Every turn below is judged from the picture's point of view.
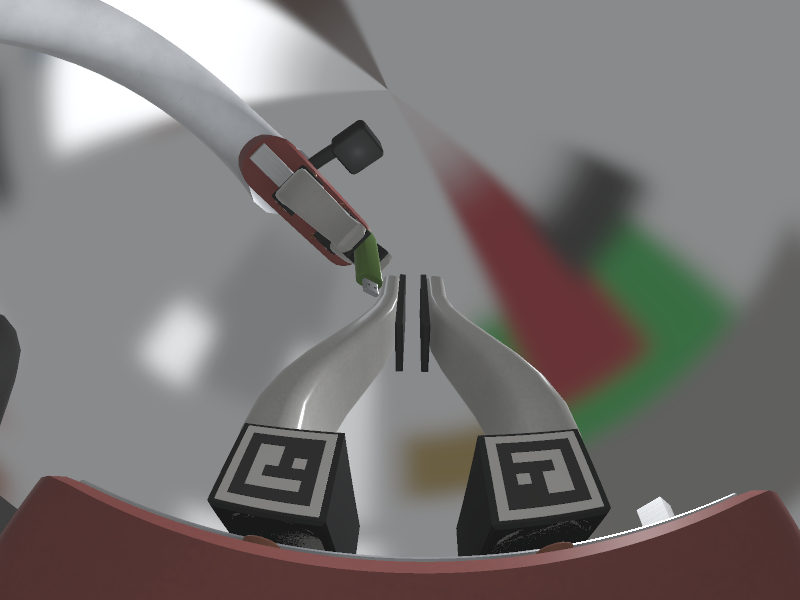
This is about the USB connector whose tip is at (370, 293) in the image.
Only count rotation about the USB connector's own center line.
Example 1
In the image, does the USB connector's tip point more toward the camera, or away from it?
toward
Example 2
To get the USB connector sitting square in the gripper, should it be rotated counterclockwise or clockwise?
clockwise
